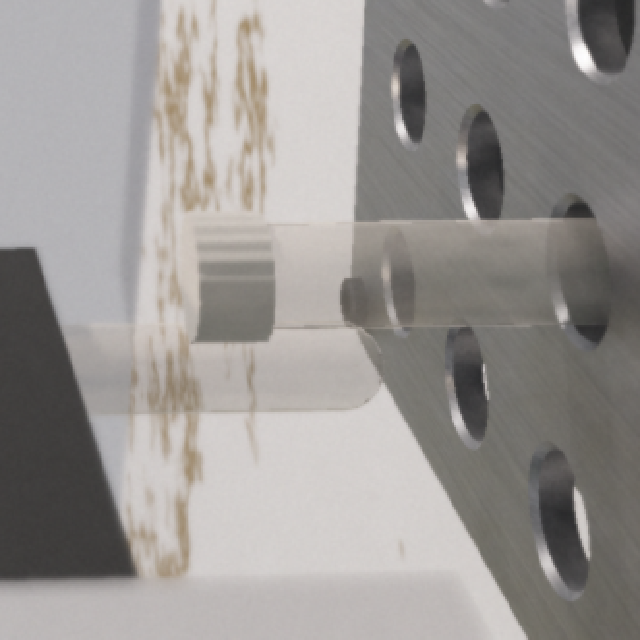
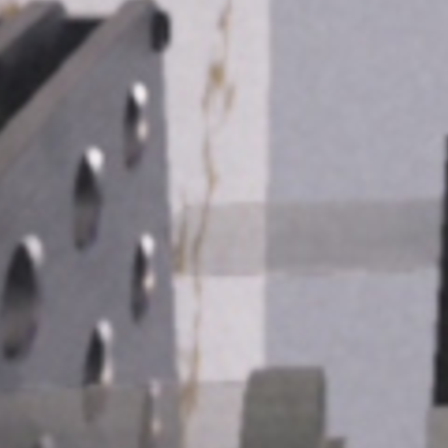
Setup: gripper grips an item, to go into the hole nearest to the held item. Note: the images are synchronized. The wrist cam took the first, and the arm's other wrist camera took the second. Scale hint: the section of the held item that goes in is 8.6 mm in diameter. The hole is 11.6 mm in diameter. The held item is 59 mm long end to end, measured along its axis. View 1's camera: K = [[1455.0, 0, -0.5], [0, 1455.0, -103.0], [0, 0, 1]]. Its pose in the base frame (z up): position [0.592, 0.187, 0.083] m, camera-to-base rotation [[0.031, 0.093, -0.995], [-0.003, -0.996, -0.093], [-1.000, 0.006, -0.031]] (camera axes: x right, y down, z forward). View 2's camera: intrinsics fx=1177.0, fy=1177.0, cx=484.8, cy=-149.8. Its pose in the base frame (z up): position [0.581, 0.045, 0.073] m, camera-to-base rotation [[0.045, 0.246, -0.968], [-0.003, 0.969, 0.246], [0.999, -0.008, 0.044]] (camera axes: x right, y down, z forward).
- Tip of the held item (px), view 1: [381, 364]
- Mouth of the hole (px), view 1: [465, 382]
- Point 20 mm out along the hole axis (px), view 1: [273, 385]
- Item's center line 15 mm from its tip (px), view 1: [233, 366]
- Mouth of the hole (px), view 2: [87, 200]
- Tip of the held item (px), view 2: [164, 240]
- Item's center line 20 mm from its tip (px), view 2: [328, 237]
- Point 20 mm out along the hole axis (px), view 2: [250, 197]
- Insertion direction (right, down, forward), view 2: [-1.00, 0.01, -0.04]
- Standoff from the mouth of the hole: 10 mm
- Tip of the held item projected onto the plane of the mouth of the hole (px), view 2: [82, 242]
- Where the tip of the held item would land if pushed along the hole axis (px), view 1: [478, 363]

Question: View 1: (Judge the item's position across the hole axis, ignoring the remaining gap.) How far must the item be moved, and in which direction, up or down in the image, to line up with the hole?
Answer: 2 mm down

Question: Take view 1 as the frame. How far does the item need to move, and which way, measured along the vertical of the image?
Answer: 2 mm toward the bottom

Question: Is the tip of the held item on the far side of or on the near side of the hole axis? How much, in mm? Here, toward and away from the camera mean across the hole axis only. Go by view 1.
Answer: Near side, 5 mm

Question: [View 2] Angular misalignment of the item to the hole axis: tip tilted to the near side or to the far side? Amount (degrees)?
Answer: 0 deg
